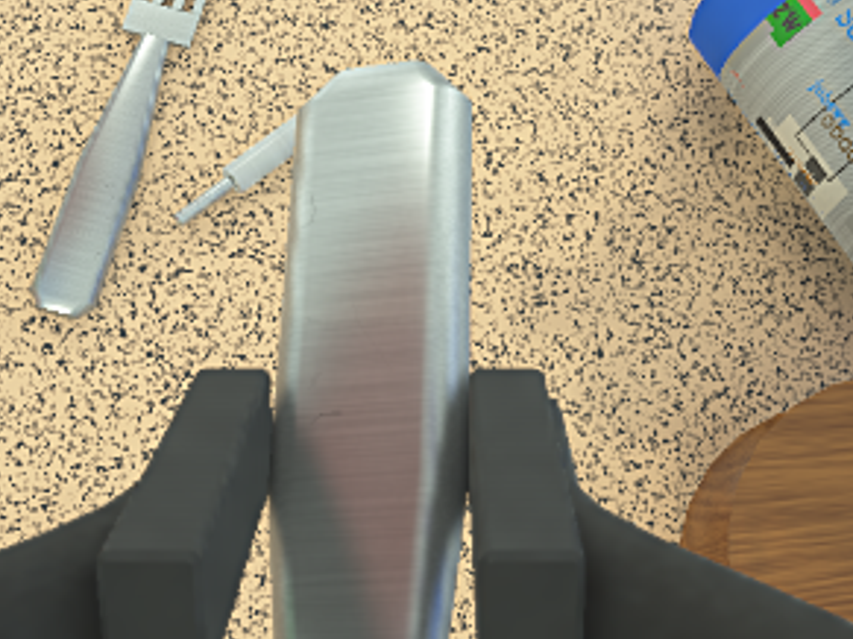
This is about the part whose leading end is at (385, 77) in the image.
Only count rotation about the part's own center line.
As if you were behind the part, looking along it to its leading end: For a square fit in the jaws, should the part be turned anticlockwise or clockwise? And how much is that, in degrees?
14 deg clockwise
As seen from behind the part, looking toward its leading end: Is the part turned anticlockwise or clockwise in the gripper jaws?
anticlockwise
